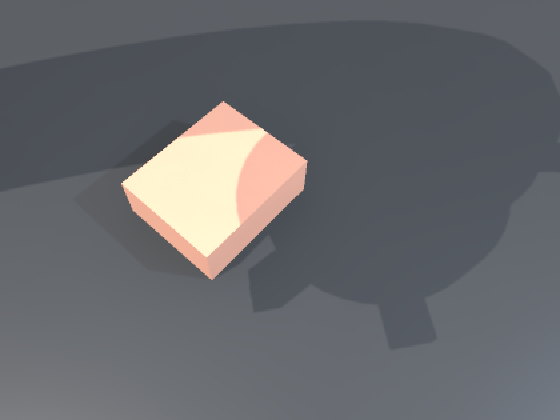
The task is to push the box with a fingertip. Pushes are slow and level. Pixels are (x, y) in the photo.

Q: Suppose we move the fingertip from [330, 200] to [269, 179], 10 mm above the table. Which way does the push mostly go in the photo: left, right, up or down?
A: left

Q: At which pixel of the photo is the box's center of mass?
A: [217, 186]

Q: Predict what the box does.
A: It slides, and turns counterclockwise by about 20° (seen from above).
